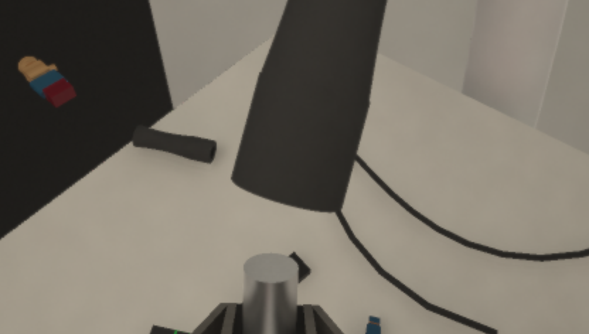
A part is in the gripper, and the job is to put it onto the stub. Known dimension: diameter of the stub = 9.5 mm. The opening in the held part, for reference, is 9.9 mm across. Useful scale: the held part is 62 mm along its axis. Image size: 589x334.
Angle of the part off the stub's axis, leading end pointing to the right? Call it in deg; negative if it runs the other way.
-13

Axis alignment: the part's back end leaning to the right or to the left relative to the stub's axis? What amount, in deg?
13° right

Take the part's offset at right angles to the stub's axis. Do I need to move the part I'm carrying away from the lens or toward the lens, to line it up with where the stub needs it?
I need to move it away from the lens.

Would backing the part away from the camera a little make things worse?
No

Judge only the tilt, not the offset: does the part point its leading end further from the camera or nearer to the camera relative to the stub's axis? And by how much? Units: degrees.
12° nearer

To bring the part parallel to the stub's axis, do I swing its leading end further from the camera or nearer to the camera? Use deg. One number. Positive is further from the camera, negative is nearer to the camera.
+12

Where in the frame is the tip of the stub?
(271, 267)

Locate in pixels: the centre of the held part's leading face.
(285, 193)

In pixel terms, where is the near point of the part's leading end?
(289, 206)

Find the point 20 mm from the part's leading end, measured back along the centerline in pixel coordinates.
(318, 72)

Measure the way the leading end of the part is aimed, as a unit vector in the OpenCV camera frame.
[-0.26, 0.97, -0.02]

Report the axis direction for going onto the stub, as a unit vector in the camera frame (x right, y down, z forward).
[-0.03, 0.98, 0.20]

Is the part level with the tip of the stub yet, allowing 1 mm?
No

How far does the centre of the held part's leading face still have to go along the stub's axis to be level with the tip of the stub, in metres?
0.015 m

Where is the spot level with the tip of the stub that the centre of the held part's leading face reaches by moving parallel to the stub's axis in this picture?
(282, 279)
